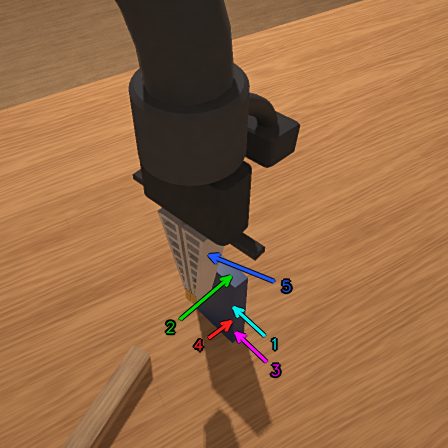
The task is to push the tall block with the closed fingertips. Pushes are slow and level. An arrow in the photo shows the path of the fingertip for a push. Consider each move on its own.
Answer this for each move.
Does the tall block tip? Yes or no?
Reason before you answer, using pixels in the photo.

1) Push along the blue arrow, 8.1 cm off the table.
Center of mass: (219, 294)
Path: (273, 281) to (209, 255)
The push is 8.1 cm up, and the edge of the base is 0.9 cm past the center of mass.
Tipping takes table friction over about 0.1, and most tables have more.
Answer: Yes

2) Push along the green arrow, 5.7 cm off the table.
Center of mass: (219, 294)
Path: (180, 318) to (230, 277)
The push is 5.7 cm up, and the edge of the base is 0.9 cm past the center of mass.
Tipping takes table friction over about 0.2, and most tables have more.
Answer: Yes
